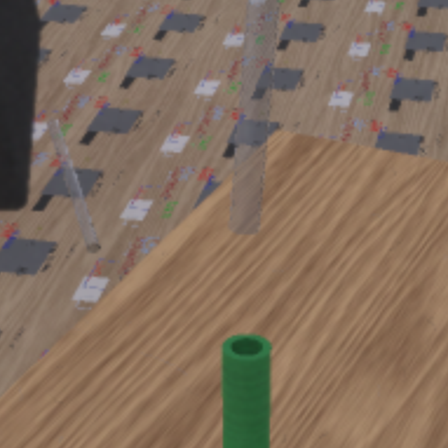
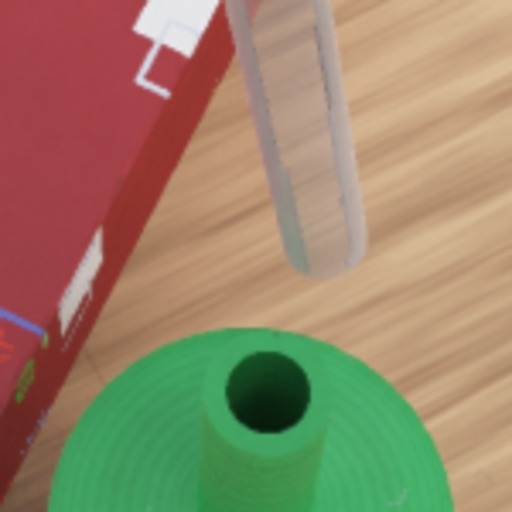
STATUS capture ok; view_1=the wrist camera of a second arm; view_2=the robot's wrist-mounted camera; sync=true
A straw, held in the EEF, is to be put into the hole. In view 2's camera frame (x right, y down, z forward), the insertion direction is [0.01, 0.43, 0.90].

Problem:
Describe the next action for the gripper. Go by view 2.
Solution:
Tilt the straw's tail end 6° right and 2° away from the camera, pivoting on its lower end. Move the straw 2.1 mm left and 2.7 mm toward the camera. Then push it straight in.
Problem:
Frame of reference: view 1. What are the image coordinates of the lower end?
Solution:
(244,228)
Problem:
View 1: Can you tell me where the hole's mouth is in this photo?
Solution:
(246,346)
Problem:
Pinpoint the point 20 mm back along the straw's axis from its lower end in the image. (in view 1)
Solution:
(254,112)
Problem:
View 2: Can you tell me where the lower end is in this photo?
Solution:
(324,238)
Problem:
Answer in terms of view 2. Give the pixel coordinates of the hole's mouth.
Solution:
(268,392)
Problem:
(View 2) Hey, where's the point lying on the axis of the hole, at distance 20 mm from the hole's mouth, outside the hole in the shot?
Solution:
(279,301)
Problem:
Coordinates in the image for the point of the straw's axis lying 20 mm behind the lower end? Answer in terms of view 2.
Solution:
(302,127)
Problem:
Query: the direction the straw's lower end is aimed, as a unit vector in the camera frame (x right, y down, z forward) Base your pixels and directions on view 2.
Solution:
[0.12, 0.41, 0.90]
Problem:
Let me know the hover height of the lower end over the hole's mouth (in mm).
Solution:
25.2
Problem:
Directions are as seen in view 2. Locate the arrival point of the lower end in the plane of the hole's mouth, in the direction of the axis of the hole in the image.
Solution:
(305,359)
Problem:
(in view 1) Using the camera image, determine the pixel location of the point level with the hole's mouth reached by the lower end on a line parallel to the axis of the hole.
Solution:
(243,357)
